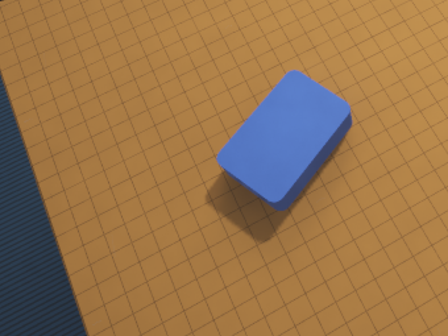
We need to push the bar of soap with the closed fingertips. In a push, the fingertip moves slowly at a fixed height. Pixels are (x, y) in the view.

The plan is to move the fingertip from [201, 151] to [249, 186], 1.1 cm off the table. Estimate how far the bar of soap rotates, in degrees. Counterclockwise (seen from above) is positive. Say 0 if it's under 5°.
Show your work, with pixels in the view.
In the view, it goes mostly right.
The center of mass is at [287, 139].
The push's line passes below the center of mass.
Pushing right, below the center of mass, turns it counterclockwise.
Answer: 29
